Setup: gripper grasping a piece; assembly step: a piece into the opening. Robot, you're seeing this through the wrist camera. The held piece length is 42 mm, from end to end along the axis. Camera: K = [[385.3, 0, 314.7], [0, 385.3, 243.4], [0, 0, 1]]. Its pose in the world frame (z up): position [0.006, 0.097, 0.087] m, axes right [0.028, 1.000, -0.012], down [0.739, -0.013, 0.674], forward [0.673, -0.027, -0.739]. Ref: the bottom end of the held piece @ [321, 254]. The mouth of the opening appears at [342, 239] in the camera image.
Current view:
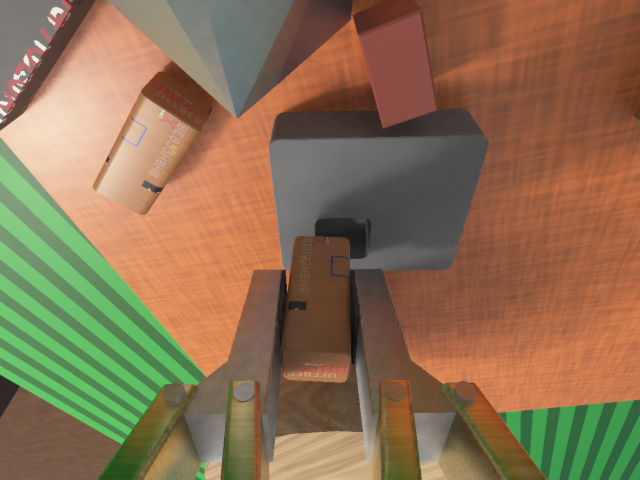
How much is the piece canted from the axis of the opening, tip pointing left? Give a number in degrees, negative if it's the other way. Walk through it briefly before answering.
Tip at [321, 254]
30 mm back along its center line: [317, 328]
If it were straight, that would be at [321, 324]
The difference has a component of 4.4 px left
At about 3.32 px/mm, that's 4.4 / 3.32 = 1.3 mm
Its tail end leans asin(1.3 / 30) = 2° that way, so its tip points right
Answer: -2

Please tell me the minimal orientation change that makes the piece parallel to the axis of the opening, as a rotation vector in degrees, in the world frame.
[-2, -5, 0]

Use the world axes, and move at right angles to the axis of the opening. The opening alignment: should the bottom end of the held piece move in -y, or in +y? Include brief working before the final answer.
Move right ≈ 7.8 mm, along [-0.02, 1.00, 0.00]
Move away from the camera ≈ -0.1 mm, along [1.00, 0.02, 0.00]
y: 7.8 × 1.0 + -0.1 × 0.02 = 7.8 mm
Answer: +y

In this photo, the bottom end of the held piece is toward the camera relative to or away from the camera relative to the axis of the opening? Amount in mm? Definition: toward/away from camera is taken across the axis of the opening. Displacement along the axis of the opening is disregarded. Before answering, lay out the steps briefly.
Tip at [321, 254], opening at [342, 239]
Gap along the axis ≈ 7.5 mm
Pushed straight in, it lands at [321, 240]
Its miss has a component of 0.2 px away from the camera
Scale that way ≈ 2.02 px/mm
Offset = 0.2 / 2.02 = 0.1 mm
Answer: away, 0.1 mm

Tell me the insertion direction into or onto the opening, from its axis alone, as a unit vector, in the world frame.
[0.00, 0.00, -1.00]

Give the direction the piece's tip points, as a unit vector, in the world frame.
[-0.09, 0.04, -1.00]

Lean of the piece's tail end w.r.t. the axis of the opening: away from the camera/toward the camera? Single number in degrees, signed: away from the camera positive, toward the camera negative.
5

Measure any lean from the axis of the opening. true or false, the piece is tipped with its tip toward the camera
true

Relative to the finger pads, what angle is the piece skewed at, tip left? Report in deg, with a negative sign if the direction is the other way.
-3

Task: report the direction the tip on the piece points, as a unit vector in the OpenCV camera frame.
[0.05, -0.73, 0.68]

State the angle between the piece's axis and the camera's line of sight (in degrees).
49 deg

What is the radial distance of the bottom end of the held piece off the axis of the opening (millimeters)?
7.8 mm
